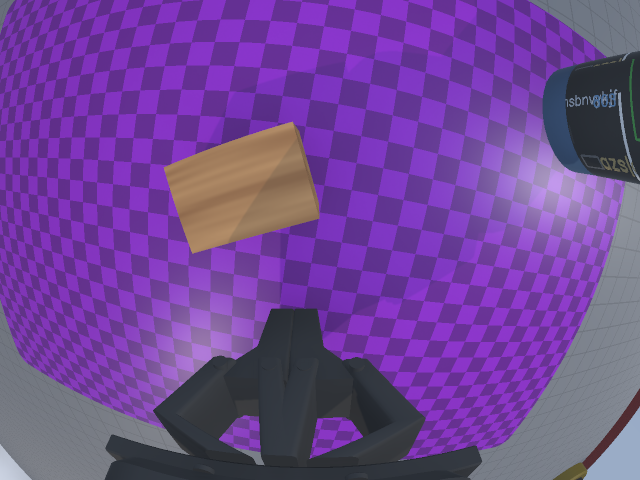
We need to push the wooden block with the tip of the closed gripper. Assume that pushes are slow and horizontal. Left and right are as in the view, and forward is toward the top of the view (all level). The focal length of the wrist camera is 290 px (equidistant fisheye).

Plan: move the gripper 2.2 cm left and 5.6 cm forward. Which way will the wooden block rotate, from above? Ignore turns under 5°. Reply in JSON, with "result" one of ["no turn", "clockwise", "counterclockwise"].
{"result": "clockwise"}

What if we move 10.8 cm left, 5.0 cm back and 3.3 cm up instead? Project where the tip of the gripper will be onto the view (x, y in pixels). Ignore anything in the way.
(89, 424)
